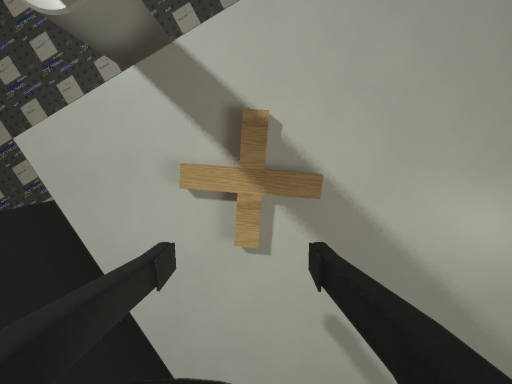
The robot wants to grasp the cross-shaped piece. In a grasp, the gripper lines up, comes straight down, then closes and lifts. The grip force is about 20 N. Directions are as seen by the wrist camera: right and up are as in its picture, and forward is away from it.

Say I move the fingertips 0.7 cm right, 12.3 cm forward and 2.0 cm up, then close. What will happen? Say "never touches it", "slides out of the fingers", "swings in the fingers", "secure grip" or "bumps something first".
secure grip
